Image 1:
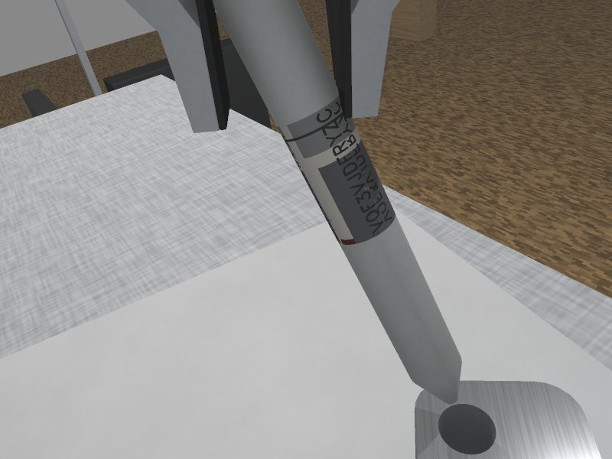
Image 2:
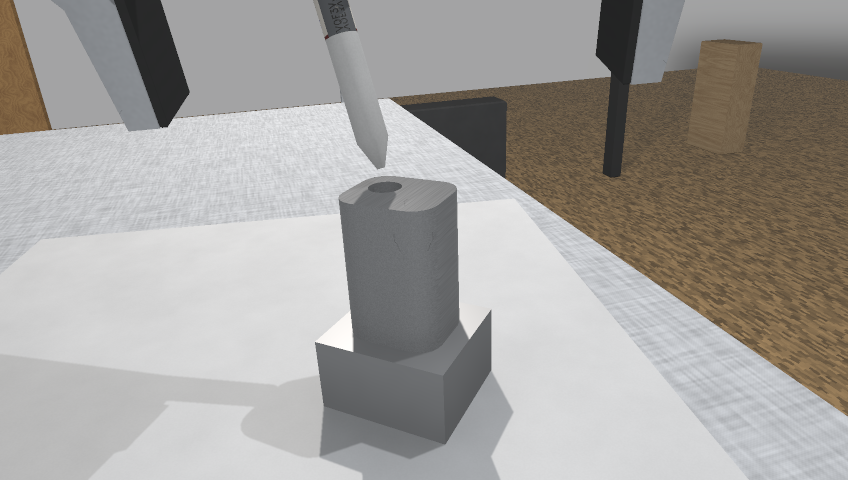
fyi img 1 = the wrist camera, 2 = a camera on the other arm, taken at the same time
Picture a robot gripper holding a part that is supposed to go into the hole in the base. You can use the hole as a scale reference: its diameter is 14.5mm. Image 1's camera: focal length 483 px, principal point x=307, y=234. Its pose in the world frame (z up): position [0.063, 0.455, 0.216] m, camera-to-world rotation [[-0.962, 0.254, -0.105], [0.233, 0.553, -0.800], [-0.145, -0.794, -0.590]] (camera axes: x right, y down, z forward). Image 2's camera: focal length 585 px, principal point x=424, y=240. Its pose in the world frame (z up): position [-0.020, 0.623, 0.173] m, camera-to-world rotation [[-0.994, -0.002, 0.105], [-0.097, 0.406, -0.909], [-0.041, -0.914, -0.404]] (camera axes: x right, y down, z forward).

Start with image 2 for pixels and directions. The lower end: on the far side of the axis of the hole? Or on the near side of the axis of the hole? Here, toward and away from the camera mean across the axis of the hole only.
far side

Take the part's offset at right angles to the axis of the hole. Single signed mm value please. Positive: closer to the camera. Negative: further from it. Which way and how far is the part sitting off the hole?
-5.5

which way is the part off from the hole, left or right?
left

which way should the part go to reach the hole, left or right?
right

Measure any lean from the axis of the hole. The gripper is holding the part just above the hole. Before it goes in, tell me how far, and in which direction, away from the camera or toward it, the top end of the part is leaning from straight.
17 degrees, away from the camera

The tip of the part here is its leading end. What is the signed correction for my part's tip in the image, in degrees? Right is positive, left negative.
-13°
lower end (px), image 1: x=451, y=399
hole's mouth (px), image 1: x=466, y=428
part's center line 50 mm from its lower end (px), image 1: x=376, y=248
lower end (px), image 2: x=381, y=168
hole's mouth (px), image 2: x=385, y=187
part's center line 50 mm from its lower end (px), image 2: x=346, y=51
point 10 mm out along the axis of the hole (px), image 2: x=383, y=164
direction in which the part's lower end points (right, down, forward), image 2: [0.28, 0.95, 0.13]
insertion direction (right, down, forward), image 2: [0.04, 0.91, 0.40]
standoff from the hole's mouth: 6.7 mm
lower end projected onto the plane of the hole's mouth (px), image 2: x=382, y=183
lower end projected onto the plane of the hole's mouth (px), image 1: x=450, y=413

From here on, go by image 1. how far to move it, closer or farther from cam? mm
closer, 3.4 mm

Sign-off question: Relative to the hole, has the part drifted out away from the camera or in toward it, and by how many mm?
Out away from the camera, 3.4 mm
